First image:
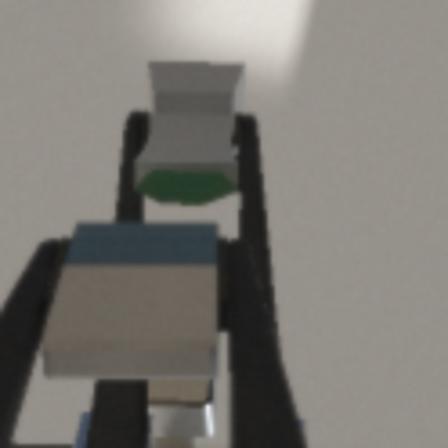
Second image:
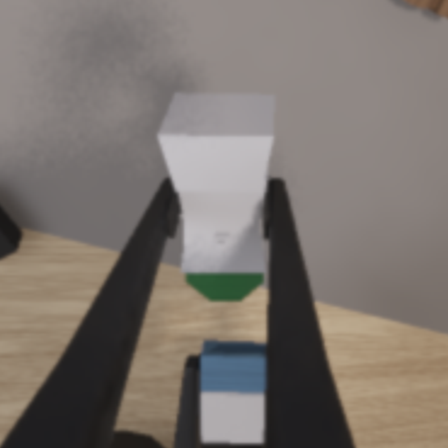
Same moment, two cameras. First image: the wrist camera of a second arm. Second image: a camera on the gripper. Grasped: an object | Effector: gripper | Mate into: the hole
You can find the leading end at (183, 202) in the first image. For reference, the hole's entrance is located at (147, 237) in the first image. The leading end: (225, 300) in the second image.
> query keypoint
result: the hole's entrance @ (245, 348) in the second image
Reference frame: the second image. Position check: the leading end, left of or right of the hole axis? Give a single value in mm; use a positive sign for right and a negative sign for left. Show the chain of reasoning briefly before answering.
Leading end at (225, 300), hole at (245, 348)
Gap along the axis ≈ 17.1 mm
Pushed straight in, it lands at (225, 359)
Its miss has a component of 20.0 px left
Scale that way ≈ 4.26 px/mm
Offset = 20.0 / 4.26 = 4.7 mm
So: -4.7
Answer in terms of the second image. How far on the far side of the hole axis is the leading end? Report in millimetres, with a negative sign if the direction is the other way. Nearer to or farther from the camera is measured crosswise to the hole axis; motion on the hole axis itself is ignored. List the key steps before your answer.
Leading end at (225, 300), hole at (245, 348)
Gap along the axis ≈ 17.1 mm
Pushed straight in, it lands at (225, 359)
Its miss has a component of 10.2 px towards the camera
Scale that way ≈ 3.28 px/mm
Offset = 10.2 / 3.28 = 3.1 mm
So: -3.1
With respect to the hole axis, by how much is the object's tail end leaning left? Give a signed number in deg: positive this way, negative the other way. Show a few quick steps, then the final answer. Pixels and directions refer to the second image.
Leading end at (225, 300)
30 mm back along its center line: (222, 183)
If it were straight, that would be at (226, 181)
The difference has a component of 3.8 px left
At about 4.96 px/mm, that's 3.8 / 4.96 = 0.8 mm
Its tail end leans asin(0.8 / 30) = 2° that way, so its leading end points right
So: 2
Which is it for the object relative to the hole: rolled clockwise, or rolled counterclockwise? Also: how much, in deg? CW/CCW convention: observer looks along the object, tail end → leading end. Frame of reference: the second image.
1 degree counterclockwise
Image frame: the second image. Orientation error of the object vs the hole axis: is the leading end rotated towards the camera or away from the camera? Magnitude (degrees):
1 degree away
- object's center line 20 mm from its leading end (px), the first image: (189, 153)
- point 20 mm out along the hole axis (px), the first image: (156, 176)
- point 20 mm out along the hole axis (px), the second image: (247, 280)
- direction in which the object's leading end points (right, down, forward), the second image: [-0.02, 0.92, 0.40]
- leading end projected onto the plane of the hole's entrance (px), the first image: (178, 258)
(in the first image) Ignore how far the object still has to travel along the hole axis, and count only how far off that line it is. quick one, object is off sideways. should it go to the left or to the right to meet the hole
to the left
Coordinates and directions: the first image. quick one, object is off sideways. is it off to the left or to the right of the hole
to the right
